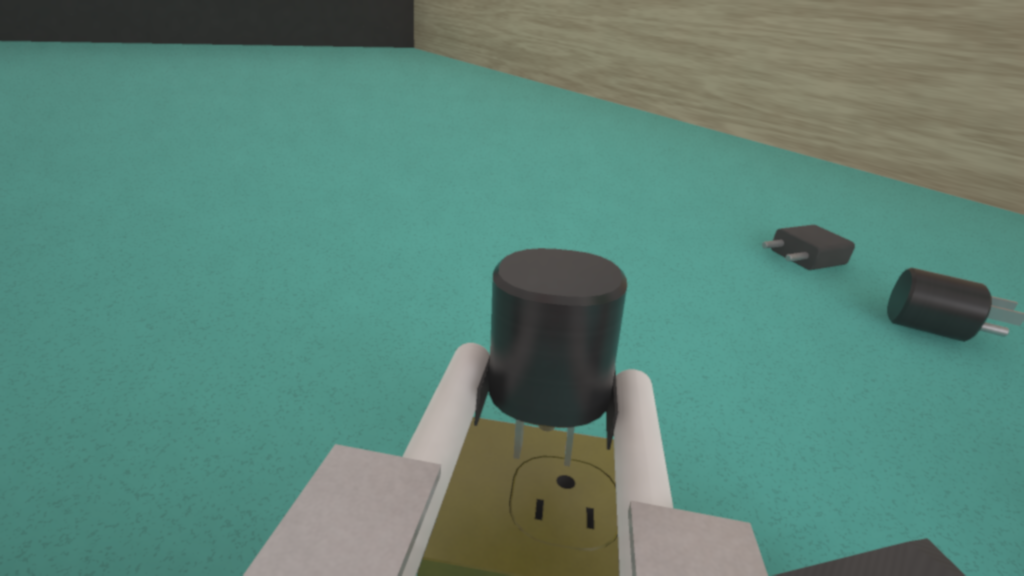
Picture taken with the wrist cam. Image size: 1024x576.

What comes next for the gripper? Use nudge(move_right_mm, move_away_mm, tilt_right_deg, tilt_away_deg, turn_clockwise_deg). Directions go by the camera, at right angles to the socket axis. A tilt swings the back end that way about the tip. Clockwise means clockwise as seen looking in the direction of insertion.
nudge(7.8, -7.5, 3, 2, -2)
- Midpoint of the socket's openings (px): (565, 498)
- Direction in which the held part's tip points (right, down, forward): [-0.04, 0.90, 0.43]
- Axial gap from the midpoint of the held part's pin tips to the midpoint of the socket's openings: 10.5 mm
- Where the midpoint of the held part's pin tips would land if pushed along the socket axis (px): (539, 471)
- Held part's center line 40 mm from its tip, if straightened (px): (566, 305)
